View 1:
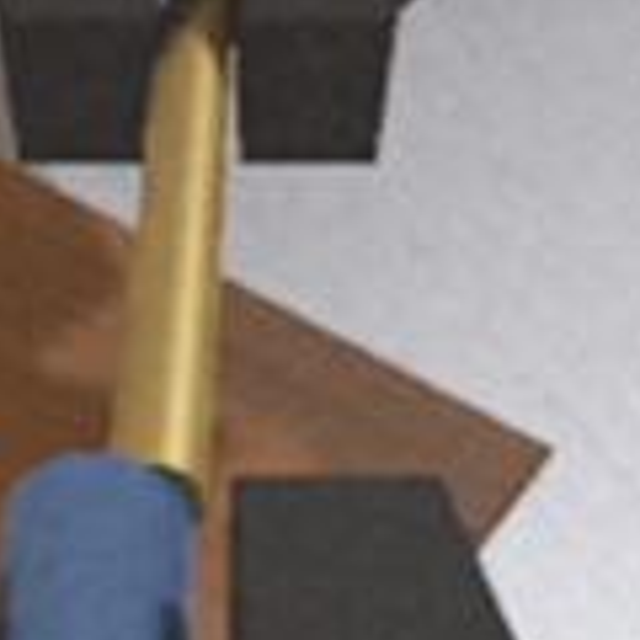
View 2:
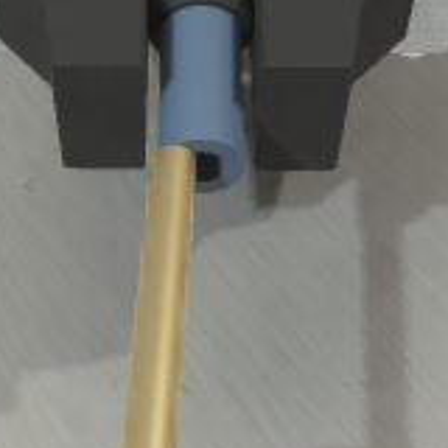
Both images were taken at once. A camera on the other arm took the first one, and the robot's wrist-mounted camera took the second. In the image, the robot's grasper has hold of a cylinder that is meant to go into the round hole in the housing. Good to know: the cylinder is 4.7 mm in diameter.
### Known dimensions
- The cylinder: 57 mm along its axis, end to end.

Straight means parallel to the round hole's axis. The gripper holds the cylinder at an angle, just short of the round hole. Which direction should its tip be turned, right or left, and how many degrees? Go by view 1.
Right, 3.1 degrees
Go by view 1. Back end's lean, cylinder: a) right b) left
a
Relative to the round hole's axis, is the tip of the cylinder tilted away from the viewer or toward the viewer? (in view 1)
away
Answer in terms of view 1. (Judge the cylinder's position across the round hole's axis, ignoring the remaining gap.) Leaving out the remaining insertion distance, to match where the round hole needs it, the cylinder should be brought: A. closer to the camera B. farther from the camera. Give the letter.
B
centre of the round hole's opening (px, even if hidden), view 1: x=94, y=533
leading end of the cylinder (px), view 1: x=155, y=503
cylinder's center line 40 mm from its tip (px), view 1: x=192, y=71
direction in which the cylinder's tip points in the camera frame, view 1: [-0.05, 0.49, -0.87]
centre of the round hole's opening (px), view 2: x=201, y=167
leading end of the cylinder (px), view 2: x=173, y=160
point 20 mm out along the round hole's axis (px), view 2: x=201, y=337
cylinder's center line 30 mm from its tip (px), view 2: x=151, y=421
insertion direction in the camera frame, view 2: [0.02, -0.83, 0.56]
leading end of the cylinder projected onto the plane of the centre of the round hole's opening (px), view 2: x=173, y=158
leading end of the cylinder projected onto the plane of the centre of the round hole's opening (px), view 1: x=155, y=507
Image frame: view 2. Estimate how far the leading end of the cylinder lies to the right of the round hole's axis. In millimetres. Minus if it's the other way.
-3
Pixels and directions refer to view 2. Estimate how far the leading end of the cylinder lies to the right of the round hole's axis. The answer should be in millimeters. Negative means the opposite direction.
-3
